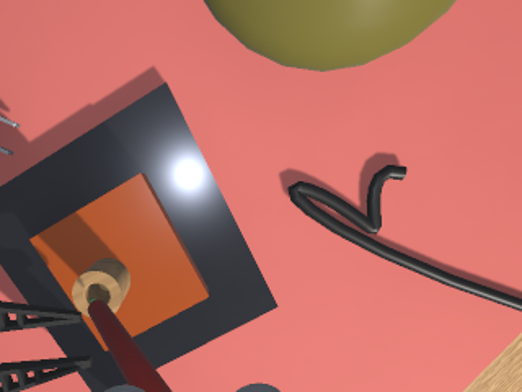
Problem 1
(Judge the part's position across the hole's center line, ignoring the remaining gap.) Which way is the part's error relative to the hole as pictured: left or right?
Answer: Left
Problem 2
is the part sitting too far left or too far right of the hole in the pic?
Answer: too far left
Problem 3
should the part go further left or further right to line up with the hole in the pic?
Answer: further right
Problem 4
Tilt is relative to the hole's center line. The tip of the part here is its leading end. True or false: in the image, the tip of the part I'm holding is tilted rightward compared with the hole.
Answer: False
